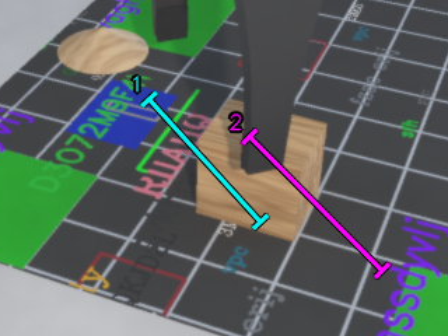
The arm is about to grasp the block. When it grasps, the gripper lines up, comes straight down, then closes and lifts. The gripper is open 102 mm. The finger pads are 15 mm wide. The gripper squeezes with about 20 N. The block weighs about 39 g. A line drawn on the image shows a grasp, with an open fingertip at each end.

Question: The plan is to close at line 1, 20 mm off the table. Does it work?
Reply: No.
